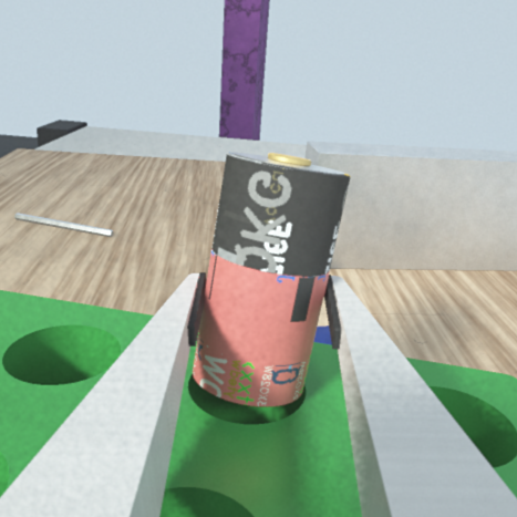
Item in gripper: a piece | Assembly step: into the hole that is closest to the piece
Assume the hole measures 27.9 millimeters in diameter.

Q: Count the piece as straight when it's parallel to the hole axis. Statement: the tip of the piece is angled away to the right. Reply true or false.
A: false

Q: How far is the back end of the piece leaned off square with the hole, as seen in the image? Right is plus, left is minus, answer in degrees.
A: 5.8°

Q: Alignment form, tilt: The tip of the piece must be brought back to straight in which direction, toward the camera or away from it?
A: The tip must be brought back 8.9° away from the camera.

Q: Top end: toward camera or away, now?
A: away
